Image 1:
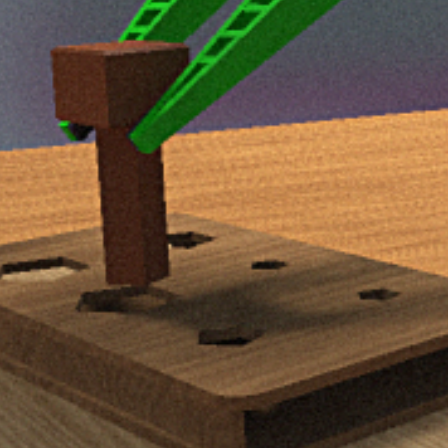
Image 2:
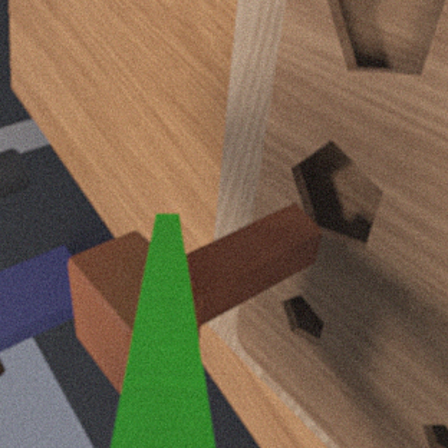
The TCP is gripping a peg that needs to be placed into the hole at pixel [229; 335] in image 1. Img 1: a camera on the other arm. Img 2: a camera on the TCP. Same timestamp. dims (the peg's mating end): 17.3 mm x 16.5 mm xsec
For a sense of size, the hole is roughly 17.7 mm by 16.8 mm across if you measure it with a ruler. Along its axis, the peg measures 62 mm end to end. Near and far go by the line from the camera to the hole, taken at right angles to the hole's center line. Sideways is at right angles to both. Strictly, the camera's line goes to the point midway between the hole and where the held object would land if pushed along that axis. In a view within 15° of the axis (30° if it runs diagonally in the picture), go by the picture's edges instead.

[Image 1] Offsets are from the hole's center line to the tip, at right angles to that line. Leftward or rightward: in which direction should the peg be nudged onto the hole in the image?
Rightward
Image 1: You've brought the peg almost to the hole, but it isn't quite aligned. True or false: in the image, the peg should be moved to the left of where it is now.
False
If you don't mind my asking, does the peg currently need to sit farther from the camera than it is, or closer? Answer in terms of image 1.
closer
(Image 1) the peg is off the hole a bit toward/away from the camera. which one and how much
away, 31 mm
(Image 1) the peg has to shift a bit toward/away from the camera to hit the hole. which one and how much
toward, 31 mm
